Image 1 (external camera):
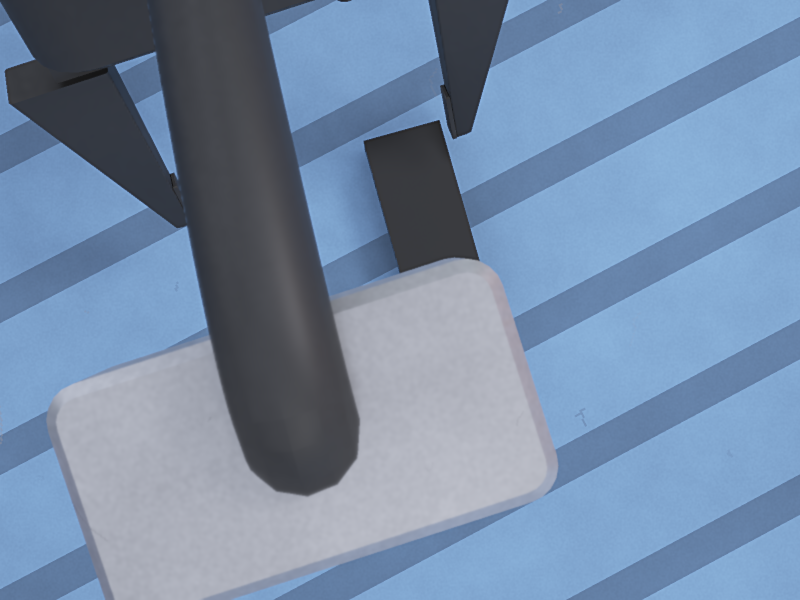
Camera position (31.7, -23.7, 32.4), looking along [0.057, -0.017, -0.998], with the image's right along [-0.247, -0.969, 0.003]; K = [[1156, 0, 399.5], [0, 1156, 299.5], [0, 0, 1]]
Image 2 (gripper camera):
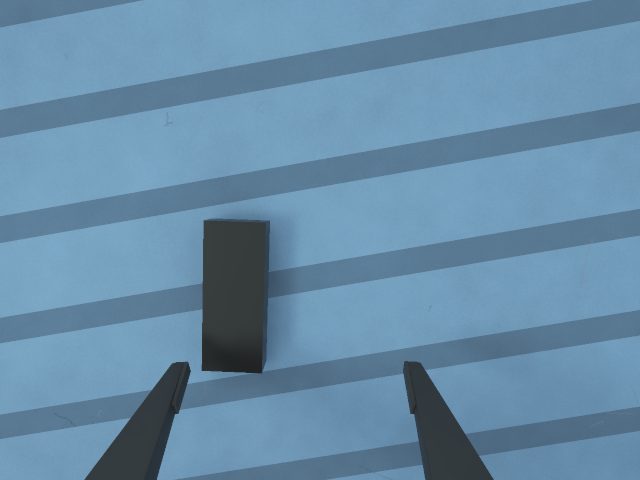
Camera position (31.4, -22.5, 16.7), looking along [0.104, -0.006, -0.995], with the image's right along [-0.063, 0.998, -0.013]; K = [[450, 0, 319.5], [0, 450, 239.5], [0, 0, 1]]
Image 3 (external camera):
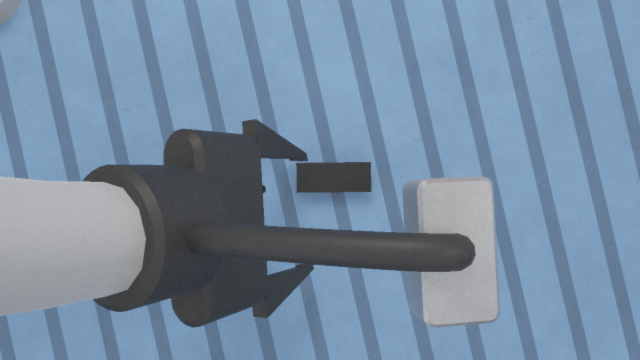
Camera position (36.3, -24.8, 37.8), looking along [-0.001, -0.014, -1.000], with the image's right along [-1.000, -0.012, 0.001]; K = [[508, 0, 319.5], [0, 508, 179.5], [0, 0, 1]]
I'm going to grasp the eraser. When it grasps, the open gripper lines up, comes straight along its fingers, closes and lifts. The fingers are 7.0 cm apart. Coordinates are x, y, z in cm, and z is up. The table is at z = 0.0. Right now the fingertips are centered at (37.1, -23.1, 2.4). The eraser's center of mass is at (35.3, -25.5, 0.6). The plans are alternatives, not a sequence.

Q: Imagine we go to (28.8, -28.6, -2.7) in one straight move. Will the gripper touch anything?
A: Yes.

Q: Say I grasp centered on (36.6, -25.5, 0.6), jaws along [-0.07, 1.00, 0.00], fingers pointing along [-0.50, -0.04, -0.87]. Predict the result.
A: It's held firmly, and lifts cleanly.

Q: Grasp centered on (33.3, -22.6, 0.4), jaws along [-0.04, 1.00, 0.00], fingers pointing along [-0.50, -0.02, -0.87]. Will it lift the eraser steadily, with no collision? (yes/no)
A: no

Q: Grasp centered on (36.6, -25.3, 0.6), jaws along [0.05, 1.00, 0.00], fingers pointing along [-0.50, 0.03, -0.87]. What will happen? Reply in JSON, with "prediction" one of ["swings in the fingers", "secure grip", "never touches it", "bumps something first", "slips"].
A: {"prediction": "secure grip"}

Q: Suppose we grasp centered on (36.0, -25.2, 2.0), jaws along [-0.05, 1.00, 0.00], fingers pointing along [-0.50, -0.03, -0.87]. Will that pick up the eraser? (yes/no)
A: no

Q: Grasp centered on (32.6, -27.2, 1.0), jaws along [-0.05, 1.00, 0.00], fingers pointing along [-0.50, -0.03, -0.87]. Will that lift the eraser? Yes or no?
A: No

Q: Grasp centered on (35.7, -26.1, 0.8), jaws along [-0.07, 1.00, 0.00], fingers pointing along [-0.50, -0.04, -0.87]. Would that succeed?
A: Yes

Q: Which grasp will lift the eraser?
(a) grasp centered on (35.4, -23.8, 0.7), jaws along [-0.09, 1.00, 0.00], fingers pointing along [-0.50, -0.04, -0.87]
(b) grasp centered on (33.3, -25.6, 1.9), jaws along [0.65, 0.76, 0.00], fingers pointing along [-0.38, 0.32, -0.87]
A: (a)

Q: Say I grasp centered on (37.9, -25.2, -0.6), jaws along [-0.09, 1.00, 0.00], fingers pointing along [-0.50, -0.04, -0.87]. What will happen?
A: A finger hits the table on the way in.

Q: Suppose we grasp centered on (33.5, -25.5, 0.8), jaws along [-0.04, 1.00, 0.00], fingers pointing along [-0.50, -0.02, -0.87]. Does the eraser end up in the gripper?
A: Yes.

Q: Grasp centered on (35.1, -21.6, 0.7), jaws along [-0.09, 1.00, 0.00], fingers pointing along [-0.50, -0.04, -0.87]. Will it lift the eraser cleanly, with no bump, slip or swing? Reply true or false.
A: false
